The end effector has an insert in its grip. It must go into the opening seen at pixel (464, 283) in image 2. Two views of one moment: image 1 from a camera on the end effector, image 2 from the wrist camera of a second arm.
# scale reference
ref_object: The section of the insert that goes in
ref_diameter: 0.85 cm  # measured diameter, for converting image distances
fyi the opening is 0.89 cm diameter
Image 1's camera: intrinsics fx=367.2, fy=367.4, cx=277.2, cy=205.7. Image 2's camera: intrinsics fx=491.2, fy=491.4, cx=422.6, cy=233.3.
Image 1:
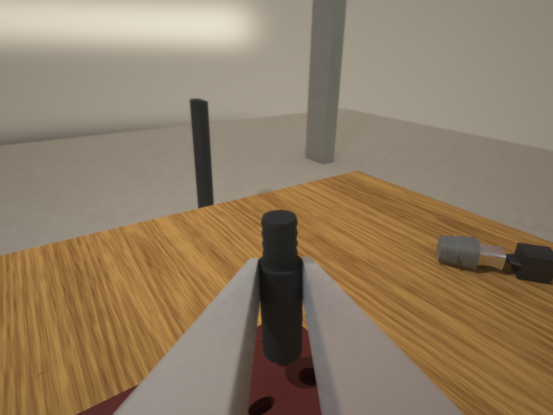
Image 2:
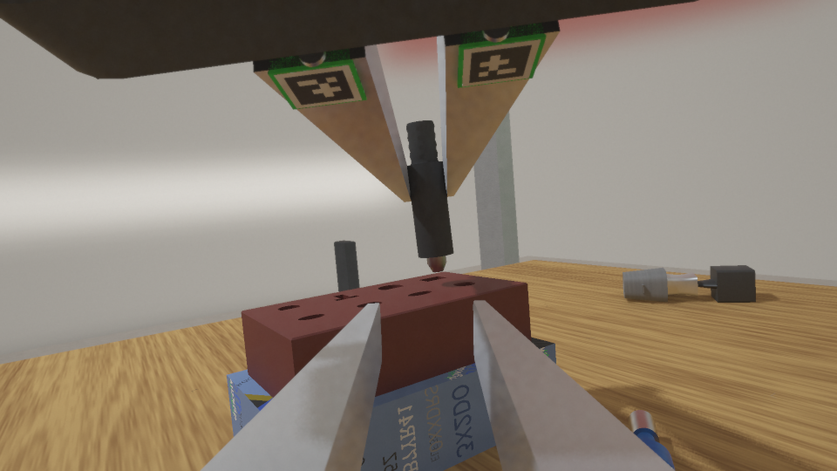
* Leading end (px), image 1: [283, 362]
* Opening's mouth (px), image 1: [309, 375]
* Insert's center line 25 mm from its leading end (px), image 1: [281, 312]
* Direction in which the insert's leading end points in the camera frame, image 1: [0.03, 0.91, 0.40]
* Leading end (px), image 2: [438, 271]
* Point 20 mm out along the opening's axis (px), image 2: [460, 238]
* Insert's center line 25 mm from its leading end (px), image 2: [431, 214]
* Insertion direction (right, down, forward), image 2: [0.08, 0.99, 0.08]
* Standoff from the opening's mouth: 6 mm
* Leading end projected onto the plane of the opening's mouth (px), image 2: [439, 285]
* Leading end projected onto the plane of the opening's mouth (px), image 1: [282, 373]
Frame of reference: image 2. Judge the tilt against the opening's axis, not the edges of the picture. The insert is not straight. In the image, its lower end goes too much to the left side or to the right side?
right
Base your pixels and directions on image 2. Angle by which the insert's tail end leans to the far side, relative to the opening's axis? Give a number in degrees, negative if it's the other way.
0
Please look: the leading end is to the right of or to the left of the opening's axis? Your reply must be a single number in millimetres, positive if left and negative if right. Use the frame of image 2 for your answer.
+11
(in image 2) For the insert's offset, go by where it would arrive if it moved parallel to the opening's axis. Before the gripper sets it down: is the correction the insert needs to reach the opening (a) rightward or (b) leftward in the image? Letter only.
a
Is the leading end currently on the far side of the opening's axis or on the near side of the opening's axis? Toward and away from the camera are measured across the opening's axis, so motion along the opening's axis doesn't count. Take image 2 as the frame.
Far side
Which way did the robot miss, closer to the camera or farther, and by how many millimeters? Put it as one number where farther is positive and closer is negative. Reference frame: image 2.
+1 mm
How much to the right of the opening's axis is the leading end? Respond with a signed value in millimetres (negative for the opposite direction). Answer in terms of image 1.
-11
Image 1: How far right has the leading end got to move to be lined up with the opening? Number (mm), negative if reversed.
+11
